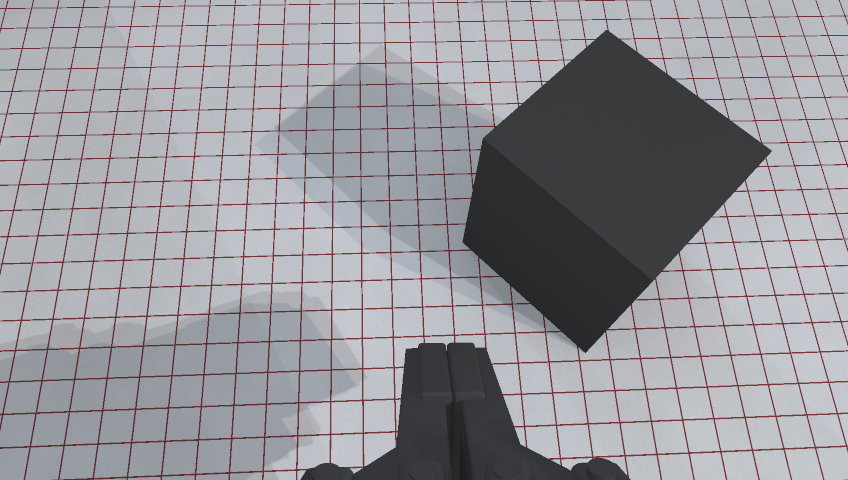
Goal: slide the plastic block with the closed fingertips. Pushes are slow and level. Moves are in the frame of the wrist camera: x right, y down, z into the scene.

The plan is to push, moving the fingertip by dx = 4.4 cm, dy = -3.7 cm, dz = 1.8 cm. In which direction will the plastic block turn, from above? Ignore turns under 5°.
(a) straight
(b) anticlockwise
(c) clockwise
b
